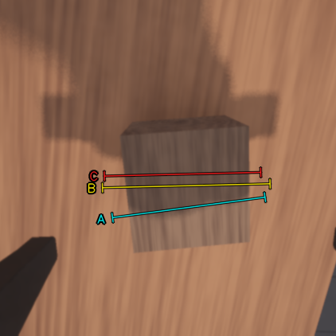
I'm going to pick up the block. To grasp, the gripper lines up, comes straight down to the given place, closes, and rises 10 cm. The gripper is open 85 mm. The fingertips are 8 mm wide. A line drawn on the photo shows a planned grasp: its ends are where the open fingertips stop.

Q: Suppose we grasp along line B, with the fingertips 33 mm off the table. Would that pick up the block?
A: Yes
